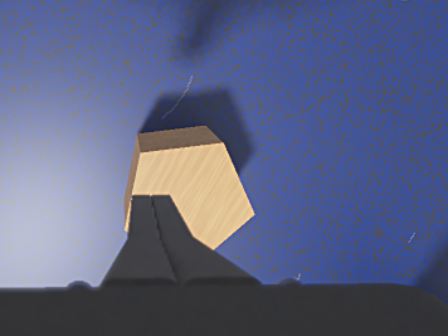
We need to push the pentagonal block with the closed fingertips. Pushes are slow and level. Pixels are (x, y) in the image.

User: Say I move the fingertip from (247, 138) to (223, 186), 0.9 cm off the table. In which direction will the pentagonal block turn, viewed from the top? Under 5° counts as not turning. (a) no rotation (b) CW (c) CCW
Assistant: b
